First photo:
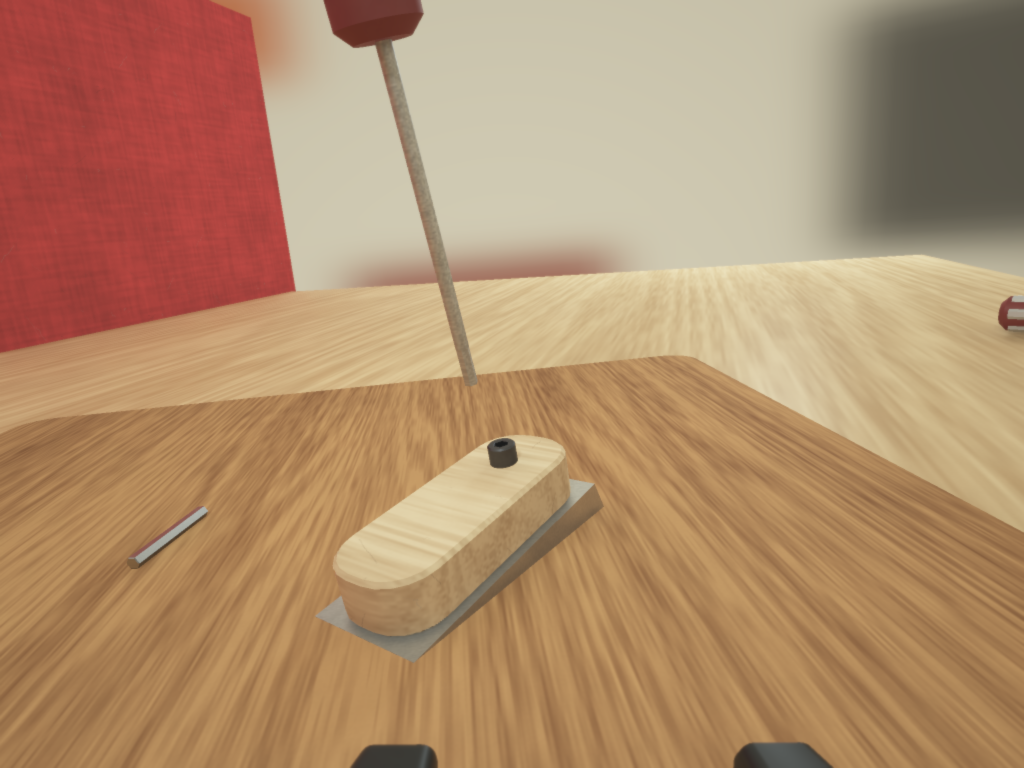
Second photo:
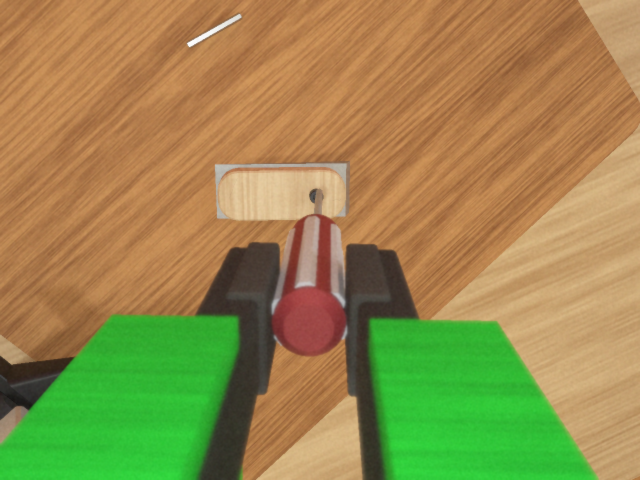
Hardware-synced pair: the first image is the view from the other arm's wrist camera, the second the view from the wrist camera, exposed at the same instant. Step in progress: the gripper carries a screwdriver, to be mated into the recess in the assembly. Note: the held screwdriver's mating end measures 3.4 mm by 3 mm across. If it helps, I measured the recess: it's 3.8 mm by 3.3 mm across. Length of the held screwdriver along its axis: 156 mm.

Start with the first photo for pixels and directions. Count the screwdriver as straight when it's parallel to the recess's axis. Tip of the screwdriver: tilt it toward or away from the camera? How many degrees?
Toward, 5°
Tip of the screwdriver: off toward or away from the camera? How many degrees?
Away, 5°
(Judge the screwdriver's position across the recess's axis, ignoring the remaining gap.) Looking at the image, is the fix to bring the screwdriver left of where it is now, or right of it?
The fix is to bring it right.
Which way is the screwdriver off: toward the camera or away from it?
Away from the camera, 3.9 mm.
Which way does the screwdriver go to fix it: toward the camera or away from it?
Toward the camera, 3.9 mm.
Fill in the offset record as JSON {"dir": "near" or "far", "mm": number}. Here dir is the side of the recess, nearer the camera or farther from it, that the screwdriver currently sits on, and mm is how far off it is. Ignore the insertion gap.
{"dir": "far", "mm": 3.9}
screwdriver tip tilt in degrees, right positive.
3
